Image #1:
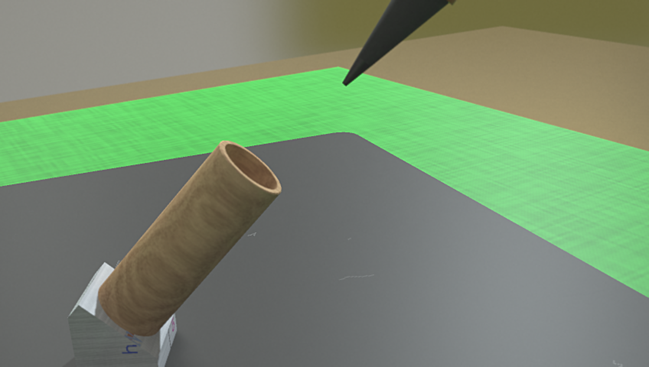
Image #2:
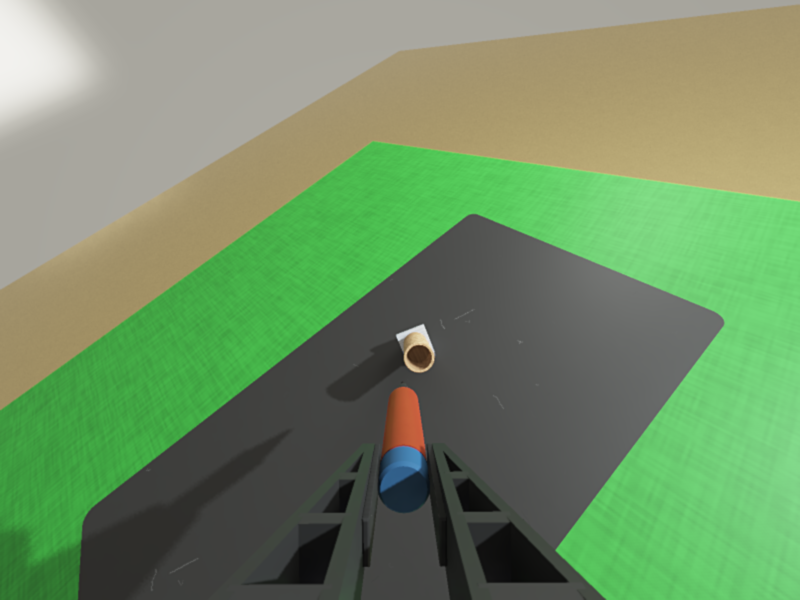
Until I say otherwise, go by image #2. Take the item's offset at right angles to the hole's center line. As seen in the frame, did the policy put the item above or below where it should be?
Below
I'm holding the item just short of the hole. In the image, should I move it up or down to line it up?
up
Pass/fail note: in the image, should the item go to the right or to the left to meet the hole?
To the right
